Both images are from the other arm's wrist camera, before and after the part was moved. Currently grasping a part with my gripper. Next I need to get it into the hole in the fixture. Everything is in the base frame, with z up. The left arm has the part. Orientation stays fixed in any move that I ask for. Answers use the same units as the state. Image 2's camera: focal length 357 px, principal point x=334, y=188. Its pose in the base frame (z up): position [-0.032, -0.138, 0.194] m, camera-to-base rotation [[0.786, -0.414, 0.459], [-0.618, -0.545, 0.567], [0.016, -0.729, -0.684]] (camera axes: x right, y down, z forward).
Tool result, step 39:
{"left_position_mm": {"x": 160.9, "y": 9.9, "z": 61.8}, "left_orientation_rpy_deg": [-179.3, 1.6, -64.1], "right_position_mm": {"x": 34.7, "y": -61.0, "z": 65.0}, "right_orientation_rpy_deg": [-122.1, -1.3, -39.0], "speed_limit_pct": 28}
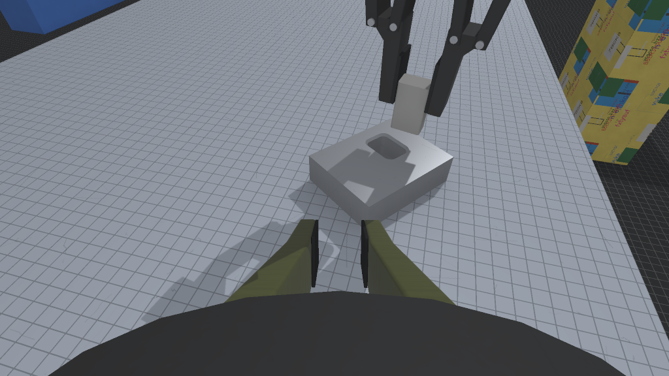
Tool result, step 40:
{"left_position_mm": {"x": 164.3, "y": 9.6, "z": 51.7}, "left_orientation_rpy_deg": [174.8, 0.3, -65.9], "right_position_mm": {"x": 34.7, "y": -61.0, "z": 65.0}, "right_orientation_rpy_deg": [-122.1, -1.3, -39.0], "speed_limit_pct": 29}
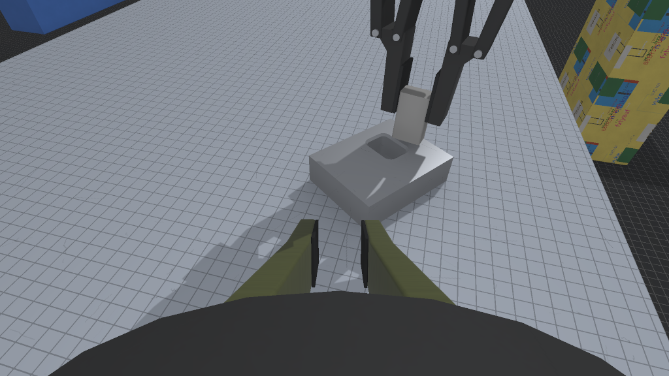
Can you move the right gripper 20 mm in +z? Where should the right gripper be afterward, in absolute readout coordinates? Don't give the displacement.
{"x": 34.7, "y": -61.0, "z": 85.0}
